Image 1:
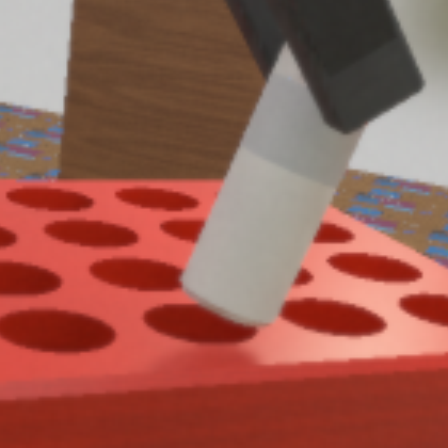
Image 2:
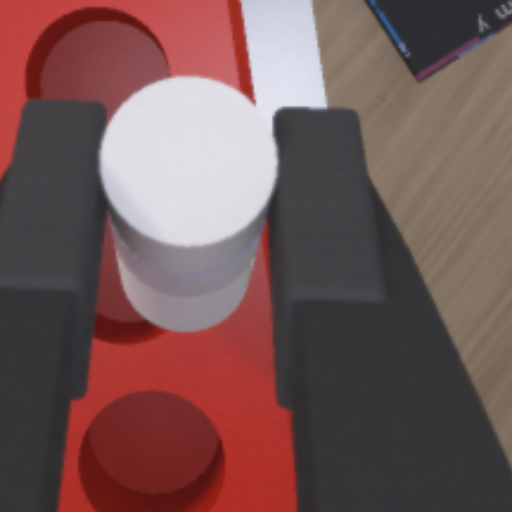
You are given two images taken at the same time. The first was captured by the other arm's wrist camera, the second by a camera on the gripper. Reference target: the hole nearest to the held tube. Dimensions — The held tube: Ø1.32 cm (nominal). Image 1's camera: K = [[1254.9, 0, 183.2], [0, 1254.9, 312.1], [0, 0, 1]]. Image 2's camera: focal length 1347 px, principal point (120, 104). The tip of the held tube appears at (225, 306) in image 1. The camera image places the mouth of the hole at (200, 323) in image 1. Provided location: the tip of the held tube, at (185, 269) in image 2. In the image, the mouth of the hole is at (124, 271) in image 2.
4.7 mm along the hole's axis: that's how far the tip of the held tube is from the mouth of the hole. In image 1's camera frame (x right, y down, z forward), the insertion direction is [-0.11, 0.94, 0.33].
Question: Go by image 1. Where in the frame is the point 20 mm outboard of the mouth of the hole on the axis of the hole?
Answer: (219, 176)

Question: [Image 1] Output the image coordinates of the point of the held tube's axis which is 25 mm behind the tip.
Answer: (307, 125)

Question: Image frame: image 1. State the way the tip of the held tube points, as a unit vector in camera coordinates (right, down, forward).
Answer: [-0.40, 0.89, 0.22]

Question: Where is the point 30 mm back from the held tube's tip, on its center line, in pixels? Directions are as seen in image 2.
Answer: (187, 191)

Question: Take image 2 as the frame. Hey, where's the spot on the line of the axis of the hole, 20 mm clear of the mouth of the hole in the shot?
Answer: (116, 293)

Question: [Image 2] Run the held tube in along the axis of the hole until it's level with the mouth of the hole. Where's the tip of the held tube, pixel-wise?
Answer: (184, 264)

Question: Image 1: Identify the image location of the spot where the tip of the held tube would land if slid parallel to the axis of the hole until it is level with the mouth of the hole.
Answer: (220, 340)

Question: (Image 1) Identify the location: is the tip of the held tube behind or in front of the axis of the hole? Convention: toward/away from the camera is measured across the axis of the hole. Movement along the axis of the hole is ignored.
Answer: in front

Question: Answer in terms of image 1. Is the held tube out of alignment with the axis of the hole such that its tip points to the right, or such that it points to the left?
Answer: left

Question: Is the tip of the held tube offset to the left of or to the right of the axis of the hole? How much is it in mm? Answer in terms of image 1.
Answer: right, 2.9 mm

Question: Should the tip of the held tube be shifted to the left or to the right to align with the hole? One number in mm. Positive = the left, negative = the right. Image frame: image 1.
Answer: 2.9

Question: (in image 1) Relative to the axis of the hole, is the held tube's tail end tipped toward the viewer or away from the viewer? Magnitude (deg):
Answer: away, 6 deg

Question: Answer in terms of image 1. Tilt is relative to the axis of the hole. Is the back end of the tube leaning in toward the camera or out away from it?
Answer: away
